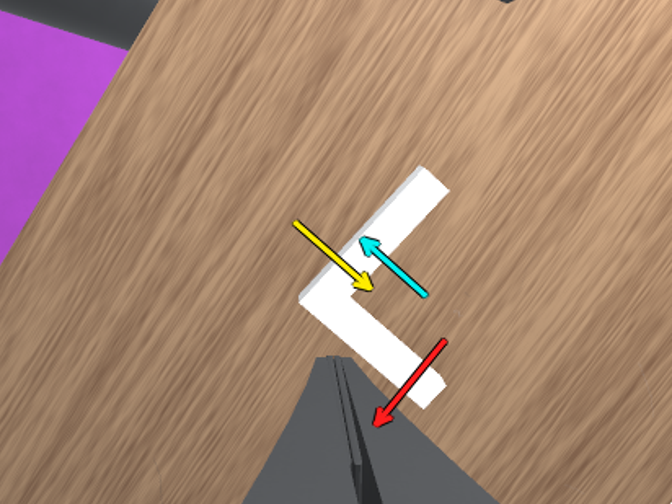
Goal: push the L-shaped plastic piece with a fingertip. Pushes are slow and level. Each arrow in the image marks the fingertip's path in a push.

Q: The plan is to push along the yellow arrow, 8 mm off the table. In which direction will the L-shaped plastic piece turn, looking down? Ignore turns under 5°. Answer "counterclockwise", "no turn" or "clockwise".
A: no turn
